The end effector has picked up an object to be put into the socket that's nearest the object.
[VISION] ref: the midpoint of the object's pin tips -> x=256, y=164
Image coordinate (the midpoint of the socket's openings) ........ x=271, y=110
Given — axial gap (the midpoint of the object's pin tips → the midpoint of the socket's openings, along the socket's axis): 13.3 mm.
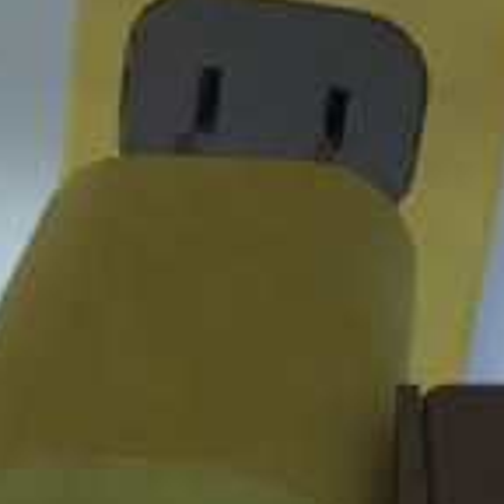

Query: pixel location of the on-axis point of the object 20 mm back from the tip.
x=222, y=285
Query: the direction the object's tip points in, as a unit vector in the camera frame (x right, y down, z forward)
[0.08, -0.34, 0.94]
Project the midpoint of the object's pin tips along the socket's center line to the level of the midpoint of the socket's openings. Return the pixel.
x=272, y=103
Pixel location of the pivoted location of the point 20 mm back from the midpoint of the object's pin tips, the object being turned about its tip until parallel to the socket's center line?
x=226, y=277
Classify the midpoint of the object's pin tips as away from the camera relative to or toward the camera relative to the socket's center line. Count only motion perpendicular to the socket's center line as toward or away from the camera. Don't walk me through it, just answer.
toward
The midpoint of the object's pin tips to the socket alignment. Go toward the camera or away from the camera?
away
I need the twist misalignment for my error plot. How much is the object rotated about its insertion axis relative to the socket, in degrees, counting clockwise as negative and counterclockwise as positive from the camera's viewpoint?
8°
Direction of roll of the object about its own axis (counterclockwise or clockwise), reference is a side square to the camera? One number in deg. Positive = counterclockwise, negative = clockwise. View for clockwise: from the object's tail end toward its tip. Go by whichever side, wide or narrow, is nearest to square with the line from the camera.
15
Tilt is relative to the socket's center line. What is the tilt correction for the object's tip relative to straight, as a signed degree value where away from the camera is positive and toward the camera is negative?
+2°
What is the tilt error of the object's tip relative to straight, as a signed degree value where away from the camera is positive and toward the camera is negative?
-2°
